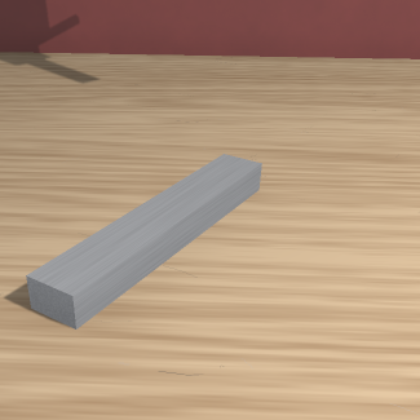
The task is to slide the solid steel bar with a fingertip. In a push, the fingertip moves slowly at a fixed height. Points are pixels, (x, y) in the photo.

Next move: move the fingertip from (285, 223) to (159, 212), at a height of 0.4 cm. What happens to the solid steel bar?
It slides, and turns counterclockwise by about 25° (seen from above).
